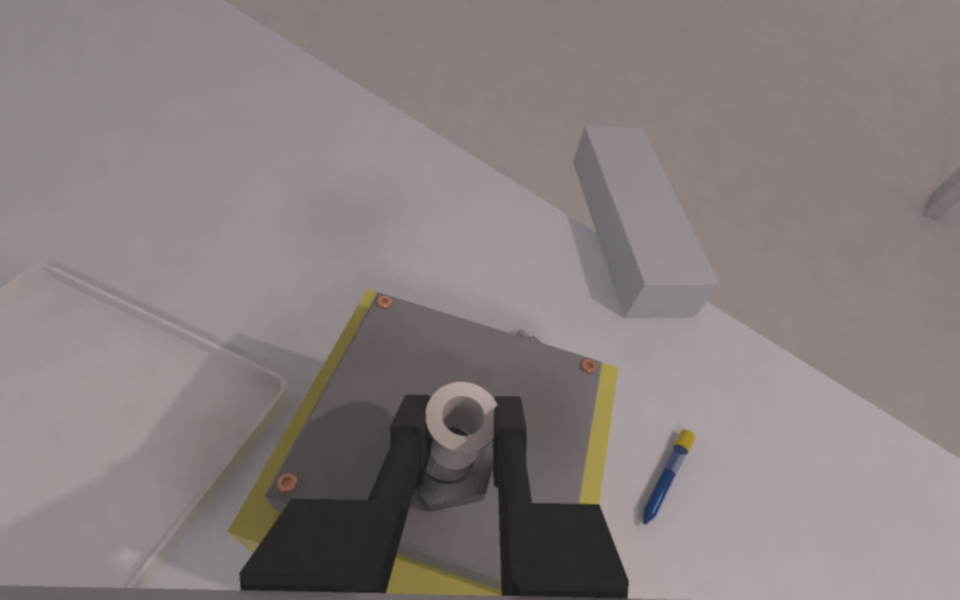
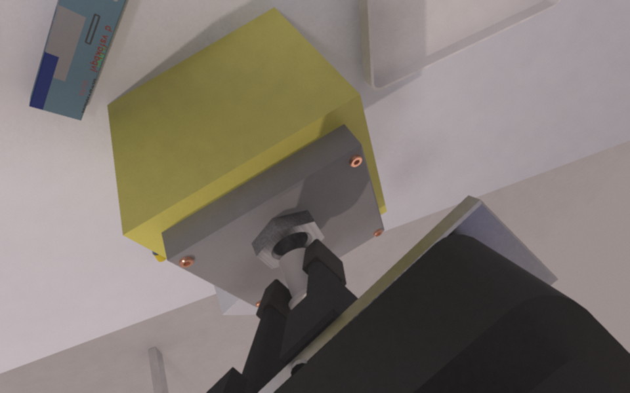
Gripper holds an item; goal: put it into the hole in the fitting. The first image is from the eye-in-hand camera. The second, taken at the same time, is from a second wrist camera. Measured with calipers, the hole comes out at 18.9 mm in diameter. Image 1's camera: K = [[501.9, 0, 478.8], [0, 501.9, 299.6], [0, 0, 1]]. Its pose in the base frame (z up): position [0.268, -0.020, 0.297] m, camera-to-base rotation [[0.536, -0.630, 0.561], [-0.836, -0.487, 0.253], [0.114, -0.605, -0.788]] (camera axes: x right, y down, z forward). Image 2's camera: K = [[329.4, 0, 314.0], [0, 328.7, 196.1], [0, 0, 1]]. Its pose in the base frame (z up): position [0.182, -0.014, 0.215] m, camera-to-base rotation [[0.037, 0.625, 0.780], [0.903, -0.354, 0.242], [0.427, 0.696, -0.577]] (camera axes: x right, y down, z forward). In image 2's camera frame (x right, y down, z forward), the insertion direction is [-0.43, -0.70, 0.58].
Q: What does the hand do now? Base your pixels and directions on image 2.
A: Move the item 1.7 mm to the right. Then slide it straight in.
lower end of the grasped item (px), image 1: [454, 444]
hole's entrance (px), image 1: [448, 450]
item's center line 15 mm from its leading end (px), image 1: [460, 426]
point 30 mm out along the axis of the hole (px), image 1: [454, 412]
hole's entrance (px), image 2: [292, 246]
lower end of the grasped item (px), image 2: [294, 258]
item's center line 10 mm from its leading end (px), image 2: [301, 275]
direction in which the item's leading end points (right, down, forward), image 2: [-0.40, -0.71, 0.57]
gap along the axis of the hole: 6.0 mm
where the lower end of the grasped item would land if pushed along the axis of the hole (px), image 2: [289, 248]
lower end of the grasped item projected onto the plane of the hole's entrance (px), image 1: [453, 451]
